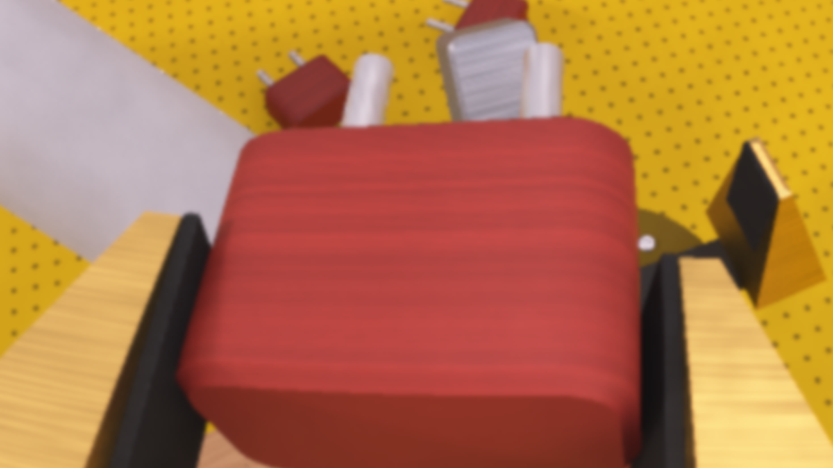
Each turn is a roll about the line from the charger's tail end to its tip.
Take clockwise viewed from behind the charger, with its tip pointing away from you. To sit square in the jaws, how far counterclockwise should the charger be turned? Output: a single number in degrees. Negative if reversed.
-11
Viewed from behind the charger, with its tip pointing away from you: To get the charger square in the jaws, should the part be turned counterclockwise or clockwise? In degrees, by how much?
Clockwise, 11°
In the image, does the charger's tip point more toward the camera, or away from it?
Away
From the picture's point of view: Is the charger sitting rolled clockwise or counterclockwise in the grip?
Counterclockwise
